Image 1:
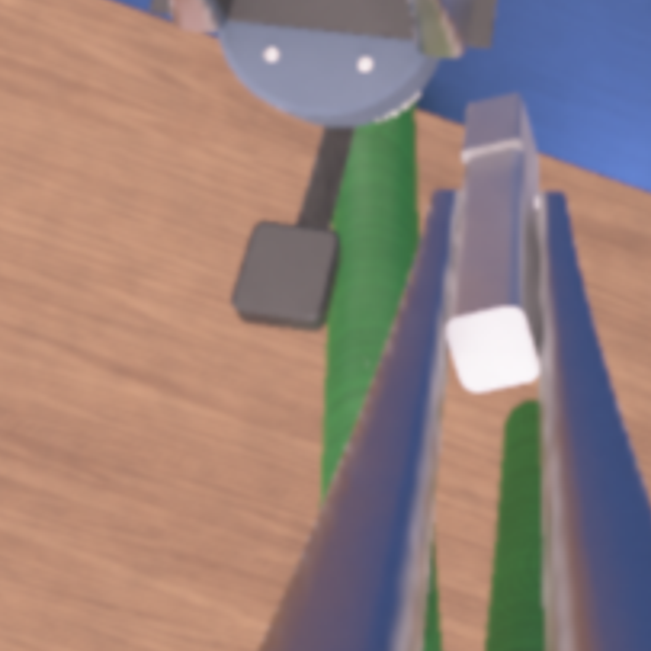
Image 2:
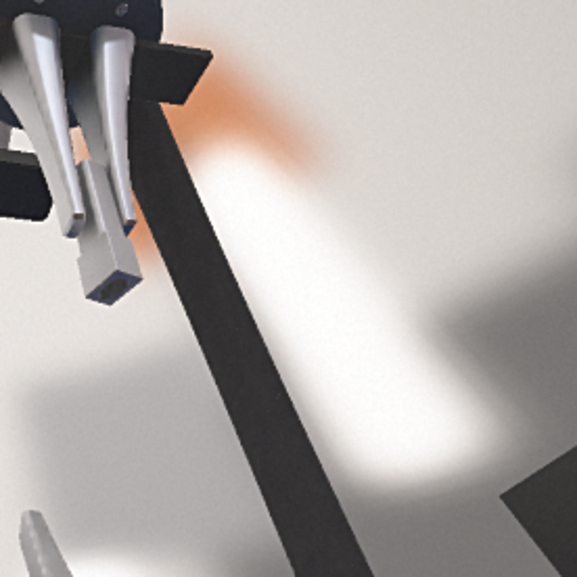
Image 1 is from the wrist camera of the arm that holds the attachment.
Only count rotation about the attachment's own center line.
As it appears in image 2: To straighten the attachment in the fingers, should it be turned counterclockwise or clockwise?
counterclockwise

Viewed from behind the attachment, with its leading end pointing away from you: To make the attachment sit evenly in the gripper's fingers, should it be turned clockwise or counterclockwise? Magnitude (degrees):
clockwise, 16 degrees

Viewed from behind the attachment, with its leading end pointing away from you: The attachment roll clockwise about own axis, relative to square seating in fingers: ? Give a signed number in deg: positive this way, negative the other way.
-16

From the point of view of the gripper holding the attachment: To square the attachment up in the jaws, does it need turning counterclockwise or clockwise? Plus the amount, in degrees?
clockwise, 16 degrees
